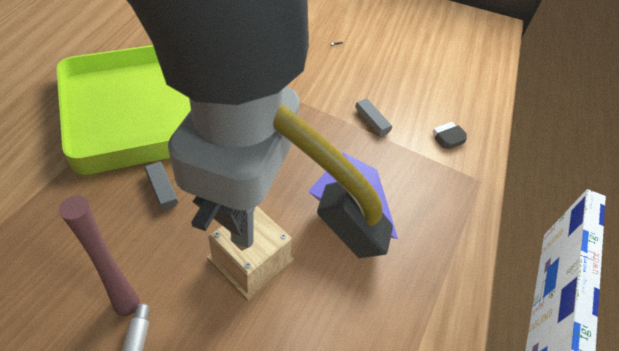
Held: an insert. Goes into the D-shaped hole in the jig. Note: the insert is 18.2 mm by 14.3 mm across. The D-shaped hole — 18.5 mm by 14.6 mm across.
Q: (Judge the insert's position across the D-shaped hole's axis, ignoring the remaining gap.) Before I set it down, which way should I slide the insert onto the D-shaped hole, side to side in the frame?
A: Left
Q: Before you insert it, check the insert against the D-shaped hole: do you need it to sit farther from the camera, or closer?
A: Farther
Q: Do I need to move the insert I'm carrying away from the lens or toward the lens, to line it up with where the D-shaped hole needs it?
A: I need to move it away from the lens.
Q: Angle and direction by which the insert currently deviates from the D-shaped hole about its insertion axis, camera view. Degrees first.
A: 25° counterclockwise
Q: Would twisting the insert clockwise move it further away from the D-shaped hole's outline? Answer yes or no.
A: No
